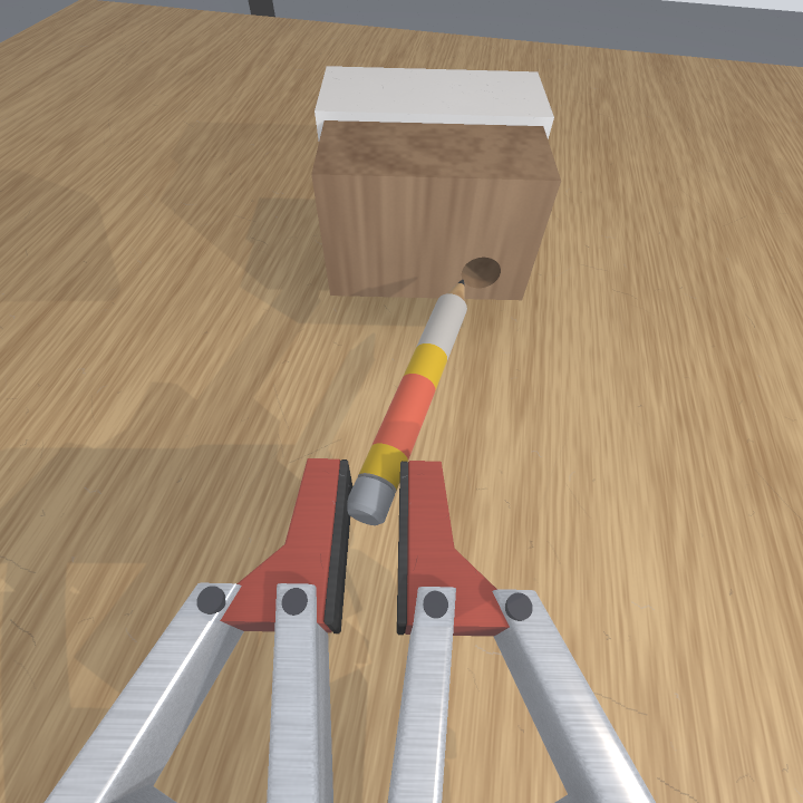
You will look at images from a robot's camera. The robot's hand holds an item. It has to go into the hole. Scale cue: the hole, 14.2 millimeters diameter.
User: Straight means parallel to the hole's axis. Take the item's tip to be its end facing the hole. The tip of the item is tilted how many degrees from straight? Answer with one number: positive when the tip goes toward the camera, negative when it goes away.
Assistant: -5°
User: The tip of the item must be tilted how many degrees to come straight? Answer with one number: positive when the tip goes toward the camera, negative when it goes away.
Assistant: +5°
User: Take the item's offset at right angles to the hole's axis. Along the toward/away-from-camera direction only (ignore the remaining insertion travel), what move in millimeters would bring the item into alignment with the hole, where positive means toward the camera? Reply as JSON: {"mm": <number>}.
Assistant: {"mm": -11.0}
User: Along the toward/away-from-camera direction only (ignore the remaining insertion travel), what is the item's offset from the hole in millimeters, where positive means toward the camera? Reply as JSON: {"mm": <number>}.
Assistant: {"mm": 11.0}
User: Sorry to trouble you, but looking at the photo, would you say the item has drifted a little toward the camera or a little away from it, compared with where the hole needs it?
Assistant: toward
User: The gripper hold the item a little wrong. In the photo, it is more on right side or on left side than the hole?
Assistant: Left side
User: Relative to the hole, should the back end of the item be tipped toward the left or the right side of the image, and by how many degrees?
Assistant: Toward the right side, 18 degrees
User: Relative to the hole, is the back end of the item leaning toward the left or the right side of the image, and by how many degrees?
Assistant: Toward the left side, 18 degrees
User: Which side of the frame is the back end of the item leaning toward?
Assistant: Left
